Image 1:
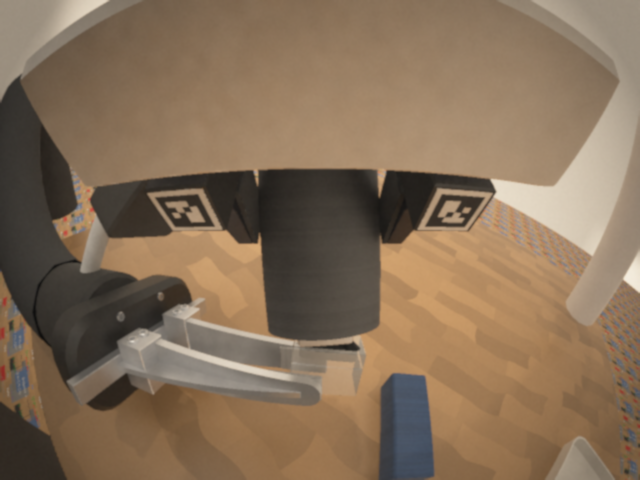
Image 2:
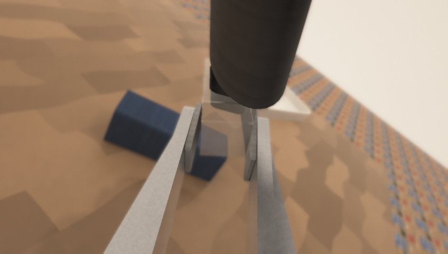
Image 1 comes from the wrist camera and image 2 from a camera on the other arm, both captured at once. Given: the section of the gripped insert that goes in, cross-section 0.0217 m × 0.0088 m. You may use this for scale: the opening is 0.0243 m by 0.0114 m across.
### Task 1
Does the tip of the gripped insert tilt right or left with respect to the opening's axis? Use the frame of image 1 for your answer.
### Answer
Right
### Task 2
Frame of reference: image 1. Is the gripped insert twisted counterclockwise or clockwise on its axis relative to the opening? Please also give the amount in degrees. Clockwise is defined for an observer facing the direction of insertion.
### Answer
Counterclockwise, 4.3°
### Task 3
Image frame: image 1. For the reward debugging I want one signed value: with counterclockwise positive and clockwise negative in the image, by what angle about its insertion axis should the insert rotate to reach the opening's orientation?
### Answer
-4.3°
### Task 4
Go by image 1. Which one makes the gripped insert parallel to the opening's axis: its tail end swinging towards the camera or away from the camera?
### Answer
Towards
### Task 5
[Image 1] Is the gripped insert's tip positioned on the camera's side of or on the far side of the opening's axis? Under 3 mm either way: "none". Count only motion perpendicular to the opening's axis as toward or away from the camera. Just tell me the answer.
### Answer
Camera's side
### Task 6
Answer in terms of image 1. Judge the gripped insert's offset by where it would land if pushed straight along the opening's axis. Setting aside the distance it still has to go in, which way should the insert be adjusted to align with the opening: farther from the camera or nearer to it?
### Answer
Farther
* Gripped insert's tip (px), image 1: [325, 340]
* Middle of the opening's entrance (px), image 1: [329, 341]
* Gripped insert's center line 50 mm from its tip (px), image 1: [320, 213]
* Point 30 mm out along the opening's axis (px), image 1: [340, 274]
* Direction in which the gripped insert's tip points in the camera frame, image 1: [0.04, 1.00, 0.09]
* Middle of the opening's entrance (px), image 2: [228, 78]
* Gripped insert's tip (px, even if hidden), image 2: [244, 74]
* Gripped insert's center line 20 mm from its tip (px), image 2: [252, 15]
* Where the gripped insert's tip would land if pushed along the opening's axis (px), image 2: [243, 82]
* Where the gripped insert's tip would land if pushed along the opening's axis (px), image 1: [324, 347]
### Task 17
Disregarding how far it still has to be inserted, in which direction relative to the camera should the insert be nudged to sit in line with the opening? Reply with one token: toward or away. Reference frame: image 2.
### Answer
away
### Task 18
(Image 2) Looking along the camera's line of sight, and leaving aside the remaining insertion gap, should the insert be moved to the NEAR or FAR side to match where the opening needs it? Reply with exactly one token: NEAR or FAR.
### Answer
FAR
